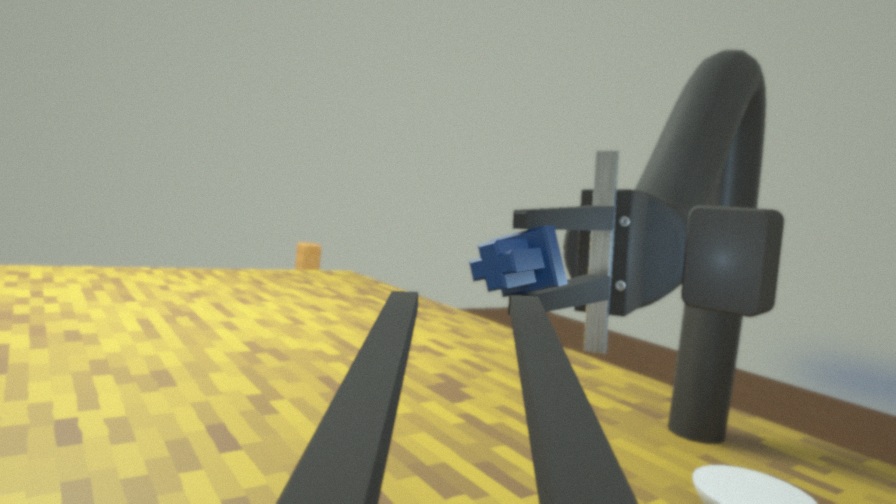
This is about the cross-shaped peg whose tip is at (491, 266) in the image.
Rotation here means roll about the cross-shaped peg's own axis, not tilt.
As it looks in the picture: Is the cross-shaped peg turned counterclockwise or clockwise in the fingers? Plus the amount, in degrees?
counterclockwise, 16.7°
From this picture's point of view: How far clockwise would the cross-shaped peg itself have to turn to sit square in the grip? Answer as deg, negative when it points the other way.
16.7
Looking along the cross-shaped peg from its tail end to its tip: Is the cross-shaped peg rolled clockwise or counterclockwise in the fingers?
clockwise
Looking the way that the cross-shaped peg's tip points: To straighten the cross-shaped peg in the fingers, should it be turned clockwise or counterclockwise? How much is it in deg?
counterclockwise, 16.7°
